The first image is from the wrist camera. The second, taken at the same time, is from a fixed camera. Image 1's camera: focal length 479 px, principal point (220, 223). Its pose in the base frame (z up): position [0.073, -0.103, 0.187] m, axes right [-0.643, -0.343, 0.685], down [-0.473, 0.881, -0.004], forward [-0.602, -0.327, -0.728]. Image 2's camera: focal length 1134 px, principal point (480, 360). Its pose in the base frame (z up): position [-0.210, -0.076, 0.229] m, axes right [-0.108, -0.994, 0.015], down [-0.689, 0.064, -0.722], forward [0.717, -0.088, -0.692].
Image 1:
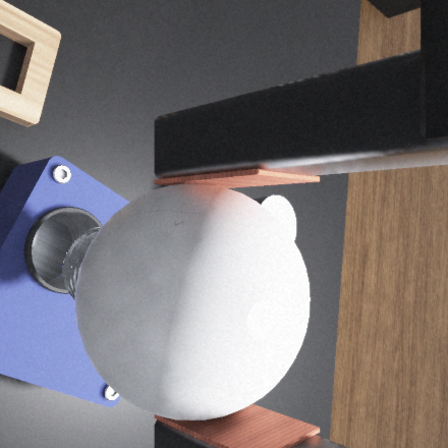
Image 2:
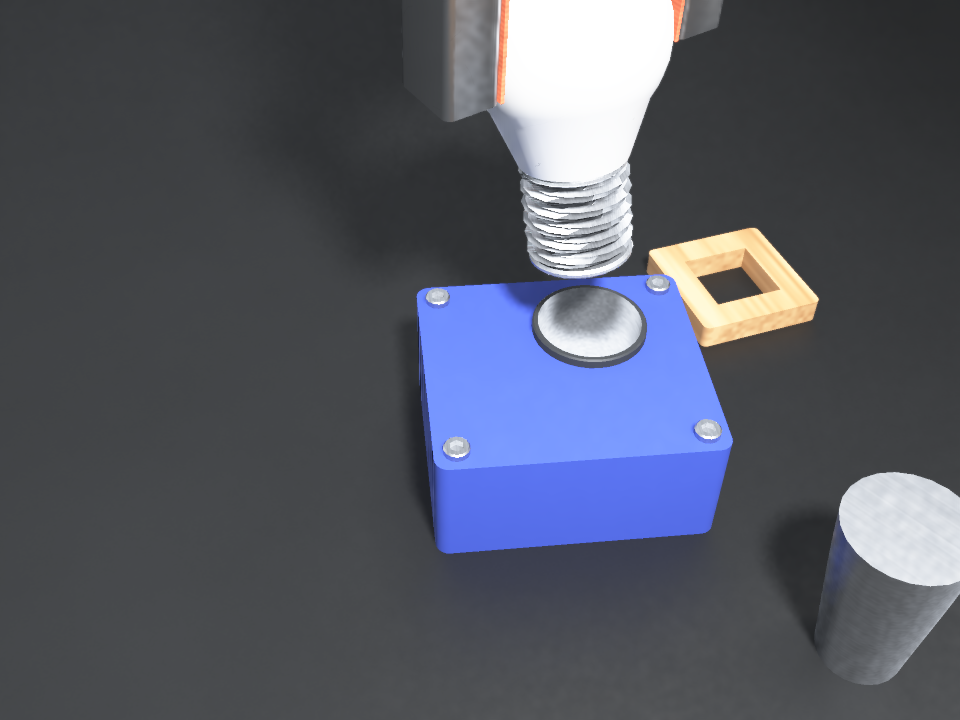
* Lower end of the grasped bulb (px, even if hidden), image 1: (104, 268)
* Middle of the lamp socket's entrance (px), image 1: (71, 250)
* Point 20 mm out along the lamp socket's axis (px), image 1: (100, 252)
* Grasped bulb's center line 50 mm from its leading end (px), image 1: (182, 293)
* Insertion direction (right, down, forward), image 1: [-0.69, 0.00, 0.73]
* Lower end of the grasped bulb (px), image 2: (580, 252)
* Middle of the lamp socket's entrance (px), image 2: (589, 321)
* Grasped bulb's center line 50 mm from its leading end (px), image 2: (565, 54)
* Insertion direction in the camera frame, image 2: [-0.02, 0.72, 0.69]
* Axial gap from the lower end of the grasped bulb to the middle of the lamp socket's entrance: 23.7 mm
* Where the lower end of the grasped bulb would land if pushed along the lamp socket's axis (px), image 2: (573, 325)
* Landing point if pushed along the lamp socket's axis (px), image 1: (68, 263)

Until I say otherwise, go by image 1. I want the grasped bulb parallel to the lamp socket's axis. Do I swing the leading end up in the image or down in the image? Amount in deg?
Down, 3.4 degrees

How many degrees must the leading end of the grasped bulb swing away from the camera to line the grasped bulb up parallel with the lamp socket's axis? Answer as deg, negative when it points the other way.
-10.3

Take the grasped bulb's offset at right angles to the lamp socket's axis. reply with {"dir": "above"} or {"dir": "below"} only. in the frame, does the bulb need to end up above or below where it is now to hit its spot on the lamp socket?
{"dir": "above"}

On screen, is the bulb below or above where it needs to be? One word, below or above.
below
